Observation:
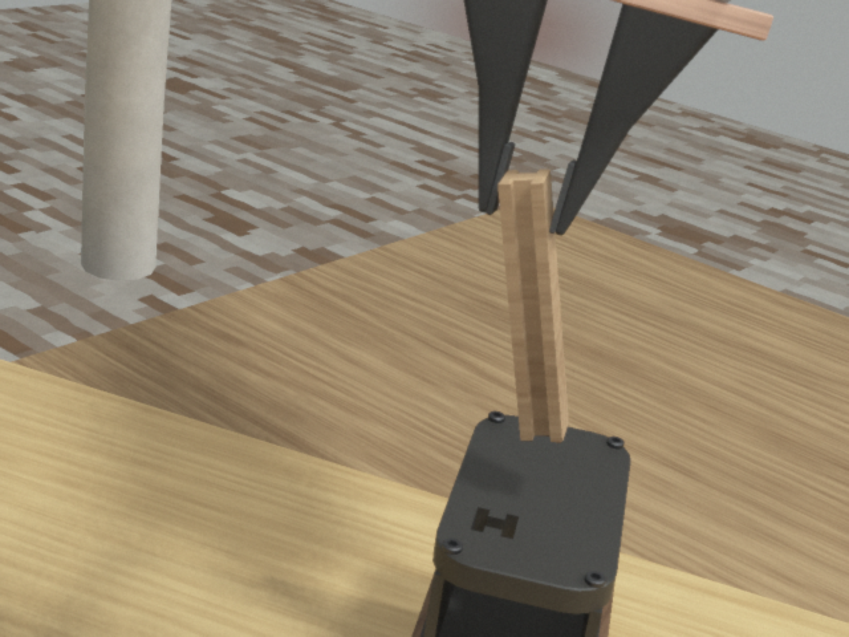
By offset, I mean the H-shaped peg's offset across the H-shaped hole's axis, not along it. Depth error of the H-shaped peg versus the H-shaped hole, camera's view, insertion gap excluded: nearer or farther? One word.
farther
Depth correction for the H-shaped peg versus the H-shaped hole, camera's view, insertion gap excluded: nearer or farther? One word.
nearer
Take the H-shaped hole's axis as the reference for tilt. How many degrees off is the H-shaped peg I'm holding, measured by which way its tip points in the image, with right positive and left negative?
14°
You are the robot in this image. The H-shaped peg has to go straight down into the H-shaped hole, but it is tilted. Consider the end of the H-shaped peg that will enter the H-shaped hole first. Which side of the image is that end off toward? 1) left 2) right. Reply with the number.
2
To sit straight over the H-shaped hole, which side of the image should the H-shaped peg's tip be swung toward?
Left
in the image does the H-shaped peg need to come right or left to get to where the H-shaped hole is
left
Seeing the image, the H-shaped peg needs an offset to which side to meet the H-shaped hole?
The left
